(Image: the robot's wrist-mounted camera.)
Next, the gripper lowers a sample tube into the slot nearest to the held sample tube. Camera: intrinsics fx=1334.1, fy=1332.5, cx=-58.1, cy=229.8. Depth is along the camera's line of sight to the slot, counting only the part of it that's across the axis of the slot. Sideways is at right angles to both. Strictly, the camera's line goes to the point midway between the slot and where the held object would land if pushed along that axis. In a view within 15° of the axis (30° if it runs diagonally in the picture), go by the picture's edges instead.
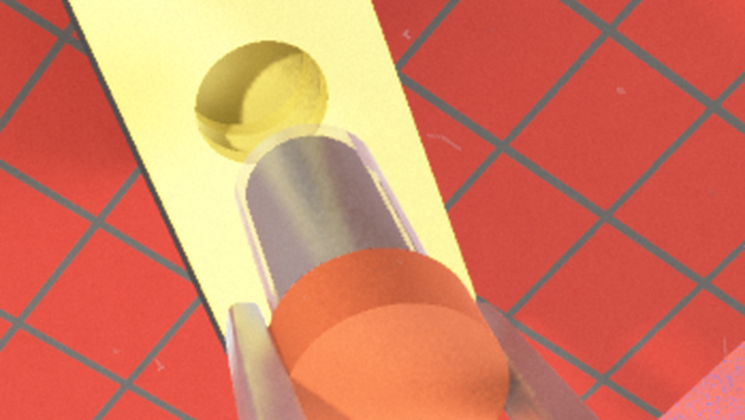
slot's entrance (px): (261, 103)
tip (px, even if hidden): (304, 185)
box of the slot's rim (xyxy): [194, 40, 328, 164]
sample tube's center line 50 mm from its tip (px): (374, 345)
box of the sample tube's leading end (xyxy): [240, 127, 369, 240]
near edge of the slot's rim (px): (231, 50)
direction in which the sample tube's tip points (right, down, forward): [0.03, -0.50, 0.87]
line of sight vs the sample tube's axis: 30.8°
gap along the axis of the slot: 39 mm
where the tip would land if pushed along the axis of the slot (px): (259, 104)
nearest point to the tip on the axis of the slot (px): (307, 184)

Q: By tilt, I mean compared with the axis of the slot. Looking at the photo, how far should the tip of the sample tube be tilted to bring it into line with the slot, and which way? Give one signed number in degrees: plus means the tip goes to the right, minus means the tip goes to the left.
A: -3.0°

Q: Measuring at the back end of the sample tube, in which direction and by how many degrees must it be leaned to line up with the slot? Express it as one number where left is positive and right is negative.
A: -3.0°

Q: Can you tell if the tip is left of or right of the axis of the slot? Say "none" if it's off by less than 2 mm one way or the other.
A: none
